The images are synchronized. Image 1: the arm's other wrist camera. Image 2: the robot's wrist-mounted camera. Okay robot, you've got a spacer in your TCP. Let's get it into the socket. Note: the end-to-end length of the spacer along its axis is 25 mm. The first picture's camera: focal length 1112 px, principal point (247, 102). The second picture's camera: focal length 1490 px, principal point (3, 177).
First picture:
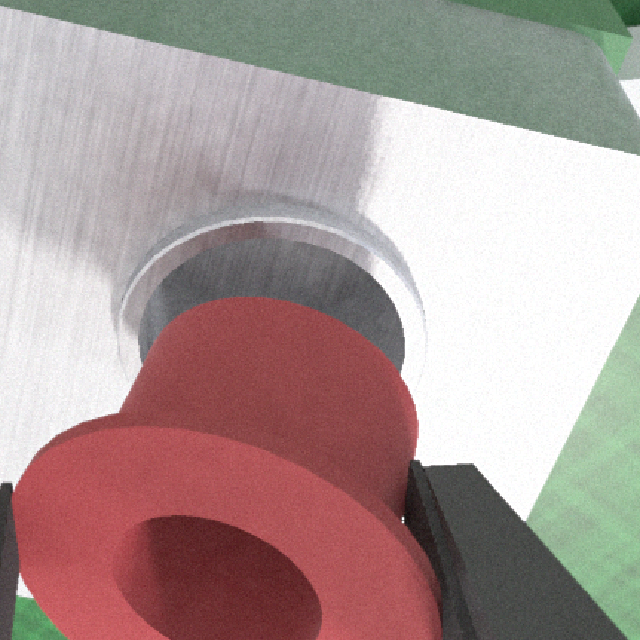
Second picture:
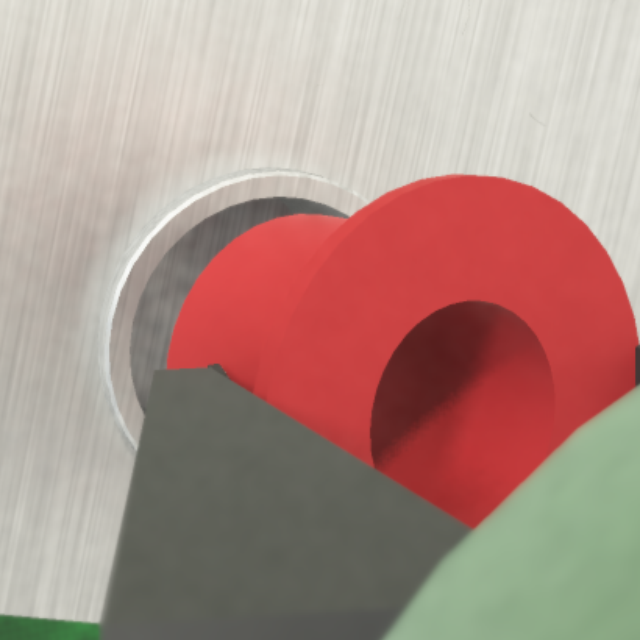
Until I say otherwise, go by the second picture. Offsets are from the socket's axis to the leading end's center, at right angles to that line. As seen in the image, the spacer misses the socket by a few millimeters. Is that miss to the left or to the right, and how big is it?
To the left, 1.2 mm
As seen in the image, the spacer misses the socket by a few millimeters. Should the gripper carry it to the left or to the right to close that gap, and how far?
To the right, 1.2 mm
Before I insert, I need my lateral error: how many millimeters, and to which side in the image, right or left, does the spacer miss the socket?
1.2 mm, left
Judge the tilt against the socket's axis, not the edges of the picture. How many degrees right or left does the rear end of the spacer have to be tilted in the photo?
12.9° left.
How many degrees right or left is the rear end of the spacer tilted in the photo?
12.9° right.
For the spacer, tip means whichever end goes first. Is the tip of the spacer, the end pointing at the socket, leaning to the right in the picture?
No
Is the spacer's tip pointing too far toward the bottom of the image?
Yes
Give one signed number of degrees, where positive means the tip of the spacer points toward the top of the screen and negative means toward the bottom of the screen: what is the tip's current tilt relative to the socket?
-4.0
